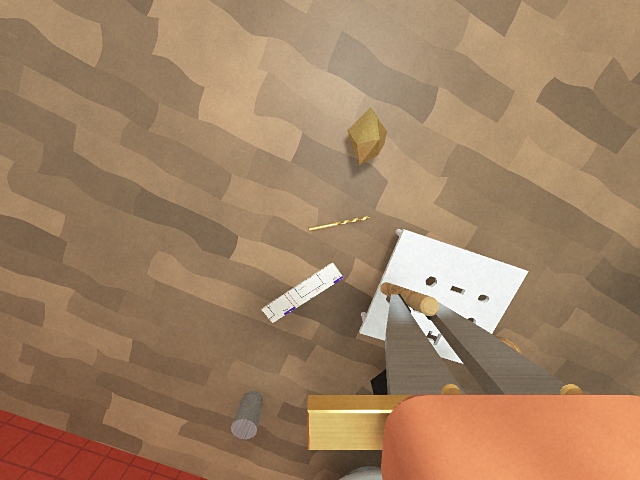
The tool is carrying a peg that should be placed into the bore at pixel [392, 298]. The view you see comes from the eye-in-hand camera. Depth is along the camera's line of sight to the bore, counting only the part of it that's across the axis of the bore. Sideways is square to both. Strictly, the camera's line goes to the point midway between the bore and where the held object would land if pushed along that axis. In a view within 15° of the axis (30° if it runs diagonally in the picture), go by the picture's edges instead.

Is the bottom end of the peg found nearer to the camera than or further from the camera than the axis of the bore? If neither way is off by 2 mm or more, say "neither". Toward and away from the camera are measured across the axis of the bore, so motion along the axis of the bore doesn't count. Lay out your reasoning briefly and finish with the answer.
Tip at [385, 288], bore at [392, 298]
Gap along the axis ≈ 1.3 mm
Pushed straight in, it lands at [385, 287]
Its miss has a component of 13.3 px nearer to the camera
Scale that way ≈ 1.15 px/mm
Offset = 13.3 / 1.15 = 11.6 mm
=> Nearer
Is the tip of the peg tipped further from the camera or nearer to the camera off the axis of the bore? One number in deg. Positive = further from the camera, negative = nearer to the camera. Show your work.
Tip at [385, 288]
50 mm back along its center line: [414, 300]
If it were straight, that would be at [408, 326]
The difference has a component of 17.5 px nearer to the camera
At about 1.53 px/mm, that's 17.5 / 1.53 = 11.4 mm
Its rear end leans asin(11.4 / 50) = 13° that way, so its tip points further from the camera
=> +13
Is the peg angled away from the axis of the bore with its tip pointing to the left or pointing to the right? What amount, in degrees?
Left, 12 degrees
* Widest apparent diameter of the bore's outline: 13 px
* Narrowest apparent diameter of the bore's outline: 12 px
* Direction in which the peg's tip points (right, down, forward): [-0.06, 0.06, 1.00]
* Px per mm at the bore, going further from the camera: 1.1
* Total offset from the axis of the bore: 11.6 mm
